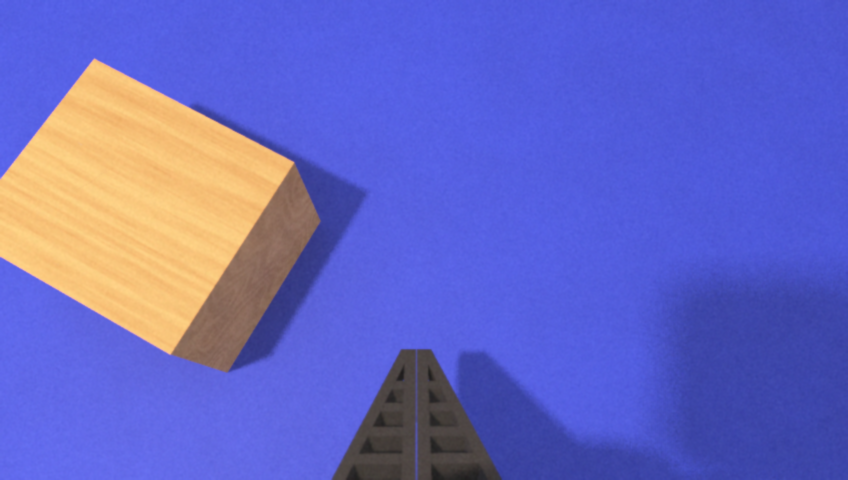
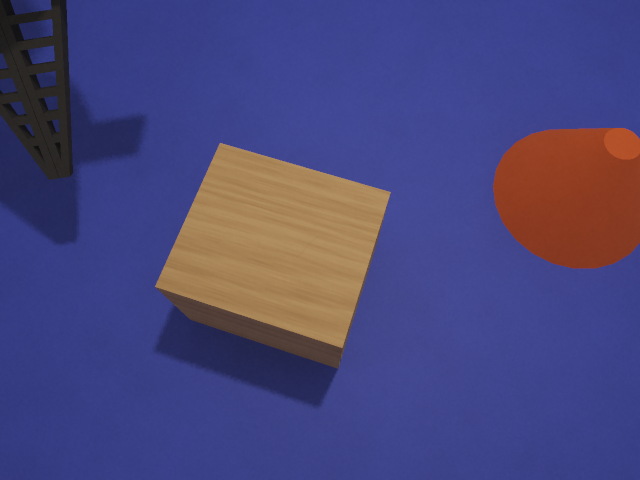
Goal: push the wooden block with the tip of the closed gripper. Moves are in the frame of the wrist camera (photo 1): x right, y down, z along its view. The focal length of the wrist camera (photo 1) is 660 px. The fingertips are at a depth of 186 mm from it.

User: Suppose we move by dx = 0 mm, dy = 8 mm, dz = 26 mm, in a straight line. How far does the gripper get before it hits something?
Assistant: All the way

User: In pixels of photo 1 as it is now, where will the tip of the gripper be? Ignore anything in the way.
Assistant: [416, 365]

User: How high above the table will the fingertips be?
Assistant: 23 mm

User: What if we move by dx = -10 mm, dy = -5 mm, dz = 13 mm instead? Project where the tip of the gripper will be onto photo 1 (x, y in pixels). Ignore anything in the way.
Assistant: [383, 330]

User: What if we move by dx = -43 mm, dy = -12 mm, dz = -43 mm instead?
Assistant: [216, 335]
